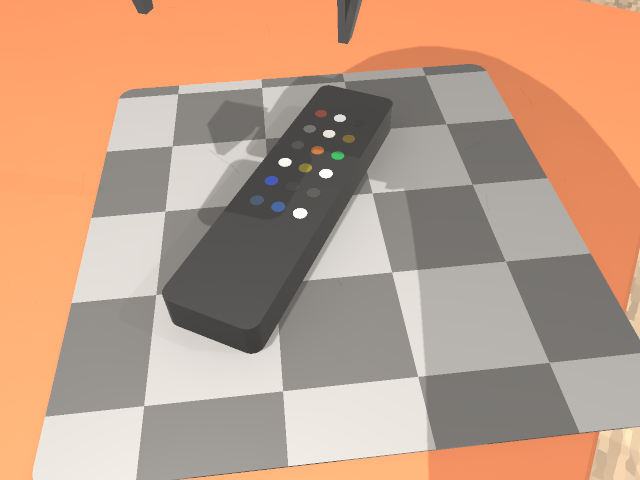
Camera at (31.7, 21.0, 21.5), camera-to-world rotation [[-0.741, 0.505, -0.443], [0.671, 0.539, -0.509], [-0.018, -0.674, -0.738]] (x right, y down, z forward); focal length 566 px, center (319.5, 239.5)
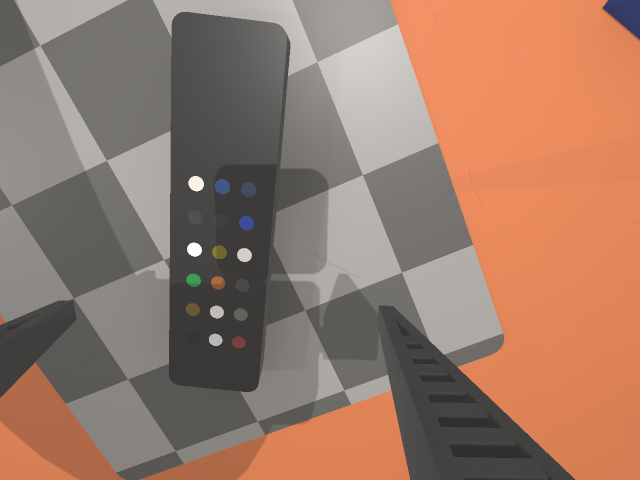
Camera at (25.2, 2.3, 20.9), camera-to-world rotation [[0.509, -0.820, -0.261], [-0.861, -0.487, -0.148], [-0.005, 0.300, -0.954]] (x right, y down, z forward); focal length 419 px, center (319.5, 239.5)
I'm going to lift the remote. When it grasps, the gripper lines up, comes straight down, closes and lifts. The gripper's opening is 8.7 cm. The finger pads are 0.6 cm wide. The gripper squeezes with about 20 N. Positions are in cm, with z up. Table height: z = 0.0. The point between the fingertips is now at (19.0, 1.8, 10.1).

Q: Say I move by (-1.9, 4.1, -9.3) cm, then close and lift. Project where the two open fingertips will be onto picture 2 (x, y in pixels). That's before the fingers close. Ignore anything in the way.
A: (89, 216) and (264, 219)

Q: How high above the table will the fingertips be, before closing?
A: 0.8 cm

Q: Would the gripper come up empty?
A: Yes.

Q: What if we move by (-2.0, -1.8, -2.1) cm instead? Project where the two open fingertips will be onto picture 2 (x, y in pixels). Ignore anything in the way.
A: (136, 348) and (382, 352)

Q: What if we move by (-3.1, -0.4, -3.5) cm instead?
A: (106, 335) and (330, 339)

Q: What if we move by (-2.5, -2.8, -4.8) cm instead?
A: (179, 334) and (386, 338)

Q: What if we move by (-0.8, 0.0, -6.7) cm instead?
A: (154, 254) and (349, 257)

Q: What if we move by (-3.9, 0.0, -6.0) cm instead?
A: (120, 315) and (313, 318)

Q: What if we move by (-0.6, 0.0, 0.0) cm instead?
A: (67, 327) and (366, 332)

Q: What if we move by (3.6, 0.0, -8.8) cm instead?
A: (208, 163) and (395, 166)
